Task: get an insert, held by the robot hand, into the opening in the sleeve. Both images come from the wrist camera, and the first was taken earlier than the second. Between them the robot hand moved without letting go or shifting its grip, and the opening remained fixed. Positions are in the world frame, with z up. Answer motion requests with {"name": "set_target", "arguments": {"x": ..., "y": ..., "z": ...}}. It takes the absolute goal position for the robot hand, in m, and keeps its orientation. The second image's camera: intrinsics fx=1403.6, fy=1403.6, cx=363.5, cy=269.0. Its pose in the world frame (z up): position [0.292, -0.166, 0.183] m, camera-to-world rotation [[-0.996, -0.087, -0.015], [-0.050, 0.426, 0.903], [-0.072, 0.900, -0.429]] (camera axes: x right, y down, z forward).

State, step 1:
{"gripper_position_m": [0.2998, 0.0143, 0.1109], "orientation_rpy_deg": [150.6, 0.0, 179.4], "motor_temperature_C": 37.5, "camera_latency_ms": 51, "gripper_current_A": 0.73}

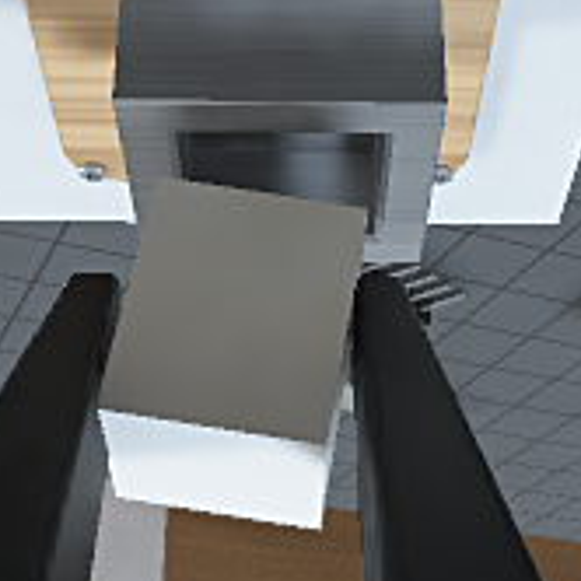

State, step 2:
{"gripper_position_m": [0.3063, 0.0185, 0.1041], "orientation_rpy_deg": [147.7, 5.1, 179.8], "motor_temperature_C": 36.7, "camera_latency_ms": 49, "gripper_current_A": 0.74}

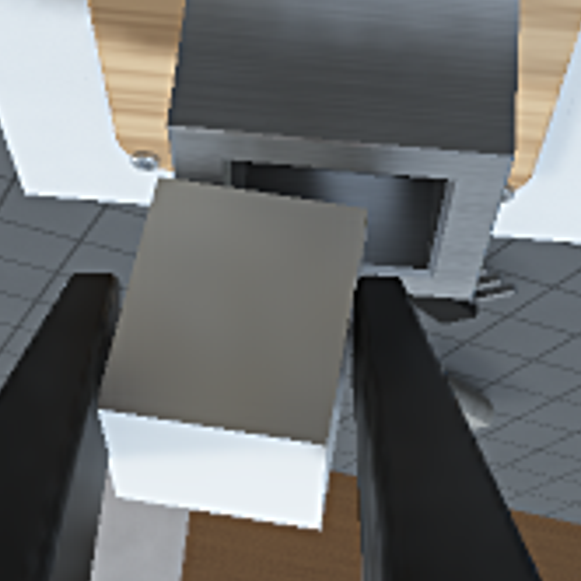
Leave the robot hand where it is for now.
{"name": "set_target", "arguments": {"x": 0.3063, "y": 0.0185, "z": 0.1041}}

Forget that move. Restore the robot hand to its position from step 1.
{"name": "set_target", "arguments": {"x": 0.2998, "y": 0.0143, "z": 0.1109}}

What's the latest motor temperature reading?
36.7 C
